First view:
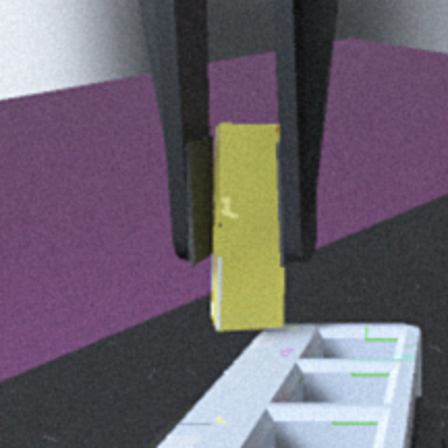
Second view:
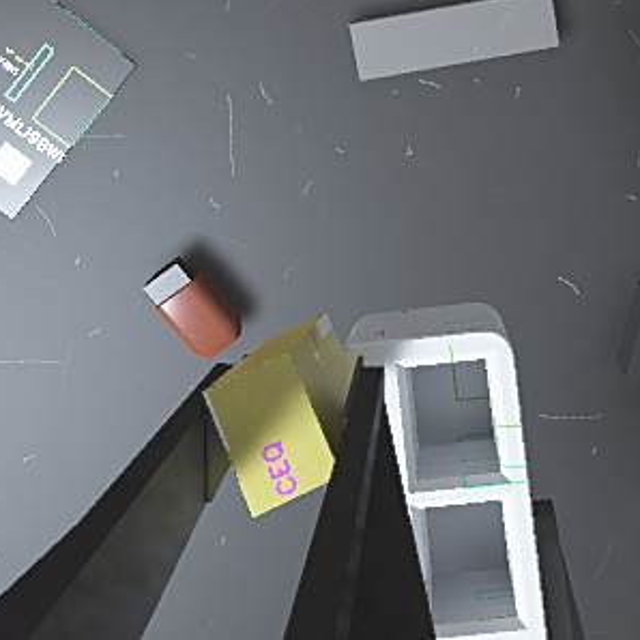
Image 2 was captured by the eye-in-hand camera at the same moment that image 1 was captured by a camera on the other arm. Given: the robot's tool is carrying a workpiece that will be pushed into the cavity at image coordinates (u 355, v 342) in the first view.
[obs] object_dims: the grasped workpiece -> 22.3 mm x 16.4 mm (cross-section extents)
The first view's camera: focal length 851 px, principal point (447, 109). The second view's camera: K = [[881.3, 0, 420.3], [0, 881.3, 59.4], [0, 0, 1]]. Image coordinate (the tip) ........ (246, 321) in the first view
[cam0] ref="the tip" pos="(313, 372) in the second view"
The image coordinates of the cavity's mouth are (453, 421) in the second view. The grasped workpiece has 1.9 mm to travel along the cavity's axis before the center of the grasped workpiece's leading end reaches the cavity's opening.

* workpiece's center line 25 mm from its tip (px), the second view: (296, 397)
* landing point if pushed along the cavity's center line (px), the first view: (246, 328)
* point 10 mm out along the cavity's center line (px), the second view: (454, 435)
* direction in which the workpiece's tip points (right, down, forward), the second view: [0.02, 0.15, 0.99]
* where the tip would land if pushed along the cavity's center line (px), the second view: (314, 370)

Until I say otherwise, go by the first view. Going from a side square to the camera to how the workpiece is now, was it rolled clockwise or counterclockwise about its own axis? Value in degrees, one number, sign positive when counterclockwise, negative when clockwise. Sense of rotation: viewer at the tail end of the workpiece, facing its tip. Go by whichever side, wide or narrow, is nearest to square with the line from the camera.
5.5

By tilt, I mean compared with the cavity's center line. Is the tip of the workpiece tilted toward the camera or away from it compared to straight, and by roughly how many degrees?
Toward the camera, 2.6°

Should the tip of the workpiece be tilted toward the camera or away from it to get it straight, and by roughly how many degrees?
Away from the camera, 2.6°

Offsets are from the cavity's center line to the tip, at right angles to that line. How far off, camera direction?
20 mm too far from the camera.
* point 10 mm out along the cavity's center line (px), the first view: (356, 302)

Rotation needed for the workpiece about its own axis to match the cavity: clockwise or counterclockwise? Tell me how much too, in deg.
18.6° clockwise
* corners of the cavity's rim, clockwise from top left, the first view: (323, 330), (398, 330), (392, 356), (307, 356)
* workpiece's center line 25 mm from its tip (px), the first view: (247, 226)

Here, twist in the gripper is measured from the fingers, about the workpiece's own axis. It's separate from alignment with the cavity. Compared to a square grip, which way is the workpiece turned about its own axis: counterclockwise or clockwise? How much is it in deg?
25.4° counterclockwise
